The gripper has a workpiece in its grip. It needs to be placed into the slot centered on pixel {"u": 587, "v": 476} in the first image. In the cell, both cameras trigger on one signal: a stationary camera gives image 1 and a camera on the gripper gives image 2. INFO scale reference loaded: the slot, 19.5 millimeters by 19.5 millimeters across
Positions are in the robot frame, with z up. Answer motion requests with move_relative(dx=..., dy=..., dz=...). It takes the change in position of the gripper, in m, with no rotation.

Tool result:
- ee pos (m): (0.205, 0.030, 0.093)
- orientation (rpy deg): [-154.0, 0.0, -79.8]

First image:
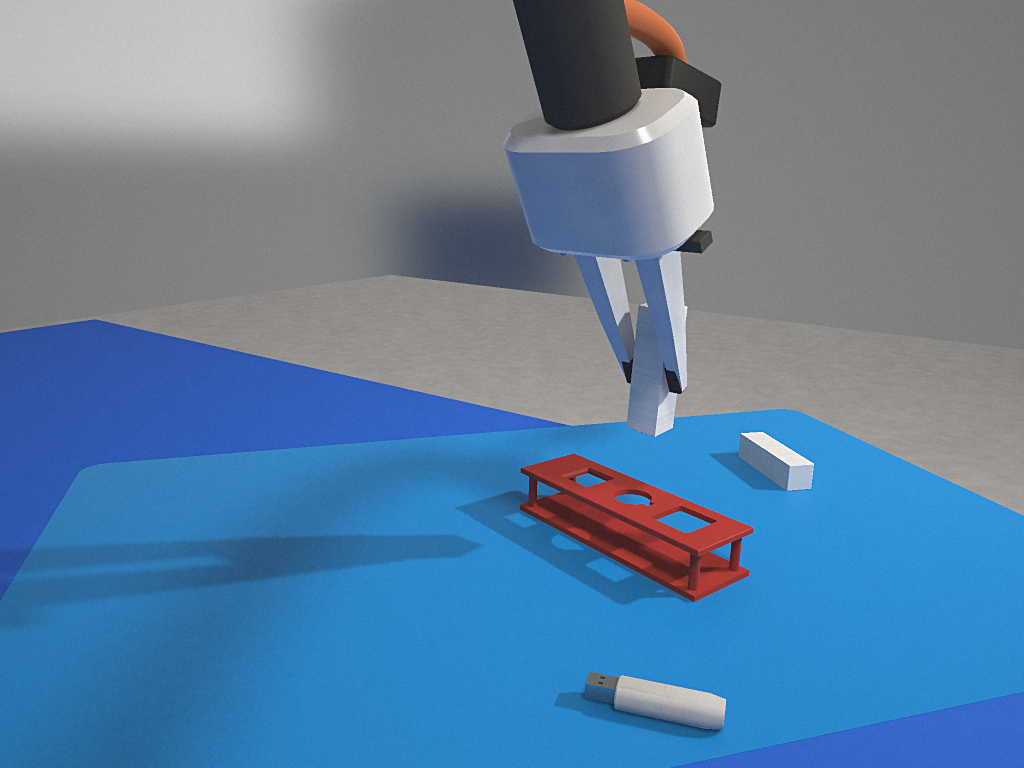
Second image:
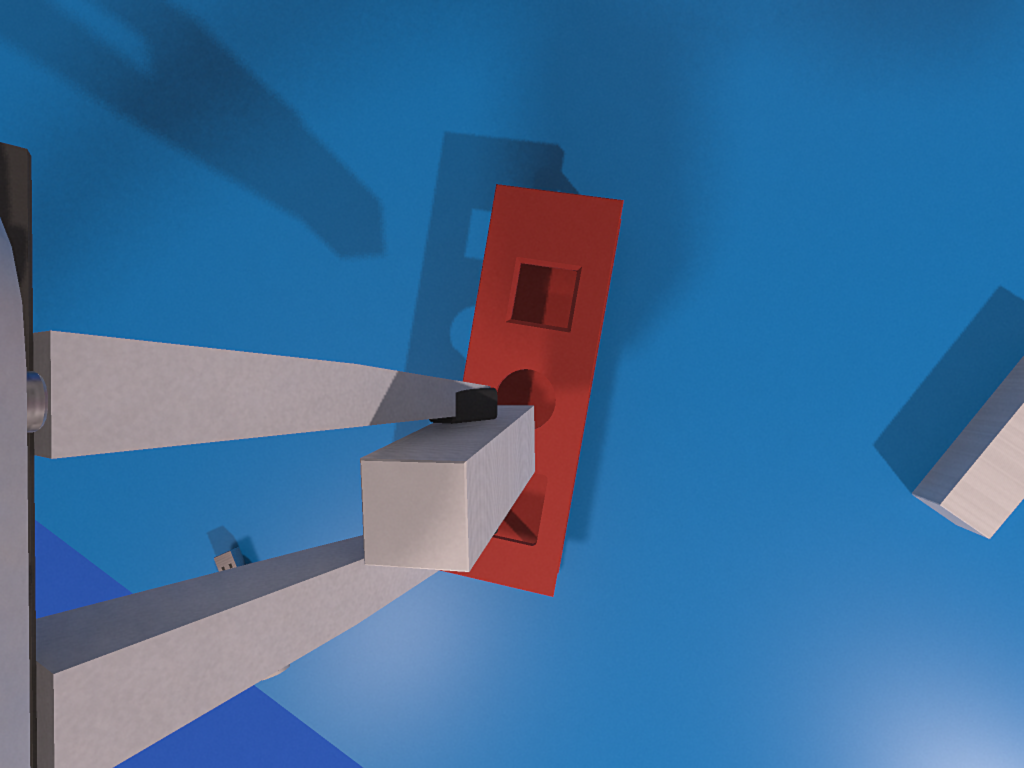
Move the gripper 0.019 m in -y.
move_relative(dx=0.000, dy=-0.019, dz=0.000)
